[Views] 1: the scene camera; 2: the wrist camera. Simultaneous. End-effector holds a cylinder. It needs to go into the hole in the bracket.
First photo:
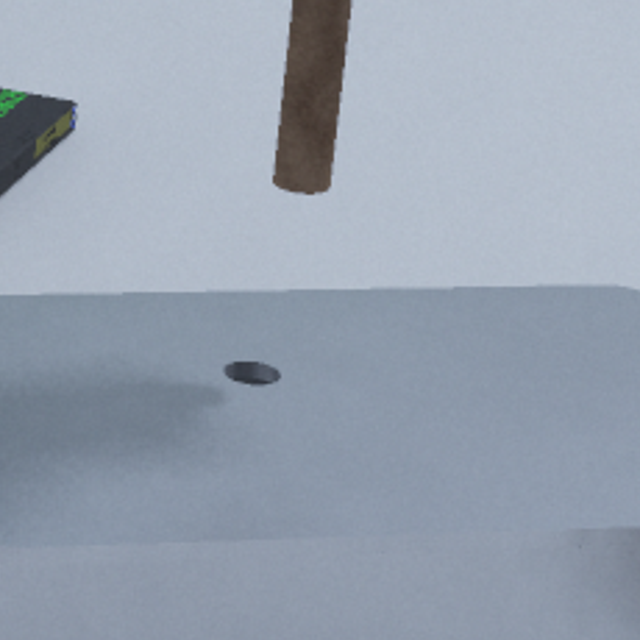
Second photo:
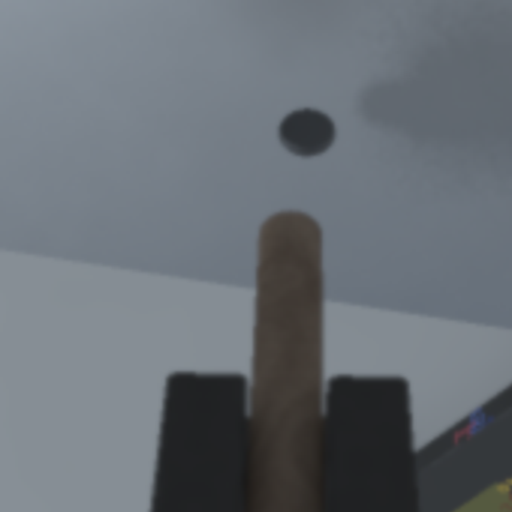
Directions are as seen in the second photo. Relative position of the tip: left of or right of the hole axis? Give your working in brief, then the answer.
Tip at [290, 236], hole at [306, 132]
Gap along the axis ≈ 30.7 mm
Pushed straight in, it lands at [293, 106]
Its miss has a component of 14.1 px left
Scale that way ≈ 7.0 px/mm
Offset = 14.1 / 7.0 = 2.0 mm
So: Left

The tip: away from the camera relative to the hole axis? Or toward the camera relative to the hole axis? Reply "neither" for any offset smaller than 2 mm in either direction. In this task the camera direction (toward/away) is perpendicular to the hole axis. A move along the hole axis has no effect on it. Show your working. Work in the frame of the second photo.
The second photo: tip at [290, 236], hole at [306, 132]
The first photo: tip at [301, 184], hole at [251, 373]
Let g be the gap along the axis, d the offset away from the second photo's camera, and s the offset to the right in the second photo
s ≈ -2.0 mm
In the second photo it looks 12.9 mm out along the axis: 0.54 g + 0.84 d + 0.01 s = 12.9
In the first photo it looks 27.0 mm out along the axis: 0.92 g + 0.35 d - 0.2 s = 27.0
Solving: g = 30.5 mm, d = -4.2 mm
So: Toward
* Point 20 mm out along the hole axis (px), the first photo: [266, 244]
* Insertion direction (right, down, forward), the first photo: [-0.06, 0.94, 0.35]
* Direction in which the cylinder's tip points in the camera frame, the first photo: [-0.06, 0.94, 0.35]
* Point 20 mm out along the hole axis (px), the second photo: [306, 214]
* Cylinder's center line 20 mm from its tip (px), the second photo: [288, 342]
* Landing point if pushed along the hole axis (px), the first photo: [278, 384]
